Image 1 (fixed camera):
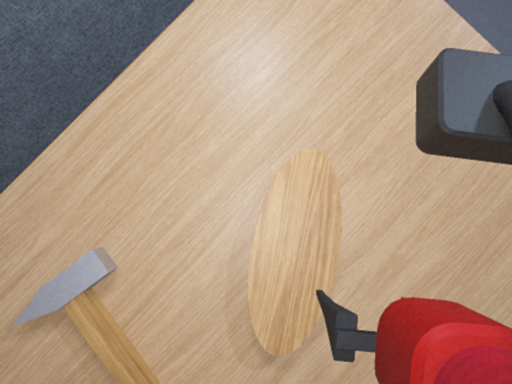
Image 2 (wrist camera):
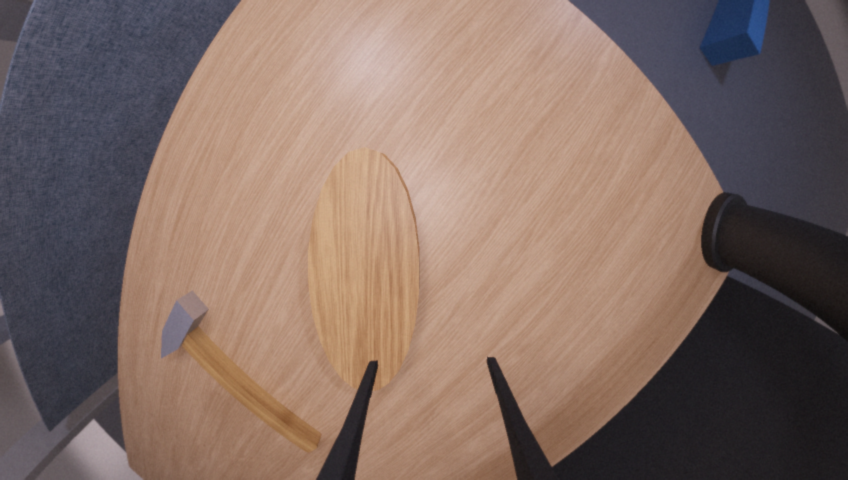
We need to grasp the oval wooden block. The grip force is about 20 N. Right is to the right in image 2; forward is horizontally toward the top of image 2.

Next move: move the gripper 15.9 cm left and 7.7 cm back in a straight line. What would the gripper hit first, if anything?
Nothing
